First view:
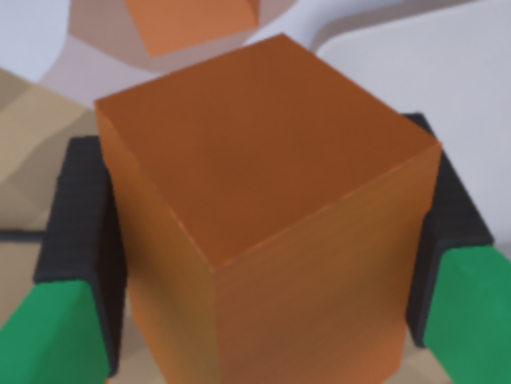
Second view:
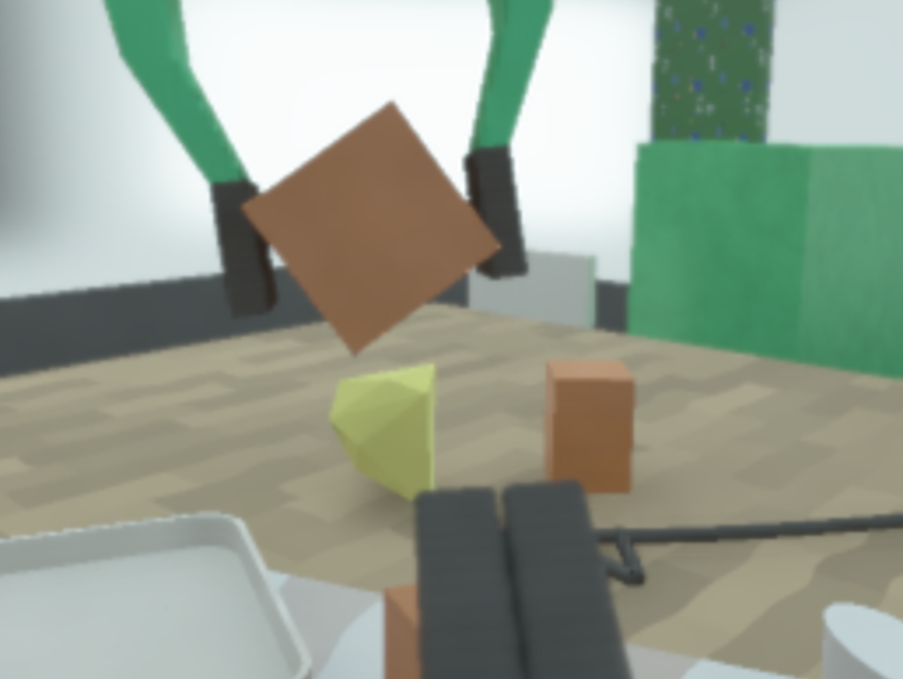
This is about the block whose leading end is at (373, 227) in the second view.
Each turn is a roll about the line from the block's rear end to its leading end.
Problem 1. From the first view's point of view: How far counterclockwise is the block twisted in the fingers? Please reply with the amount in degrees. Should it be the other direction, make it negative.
+28

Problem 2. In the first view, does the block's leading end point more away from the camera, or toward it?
toward

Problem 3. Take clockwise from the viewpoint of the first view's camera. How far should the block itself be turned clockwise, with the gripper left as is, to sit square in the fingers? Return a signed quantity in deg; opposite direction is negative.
+28
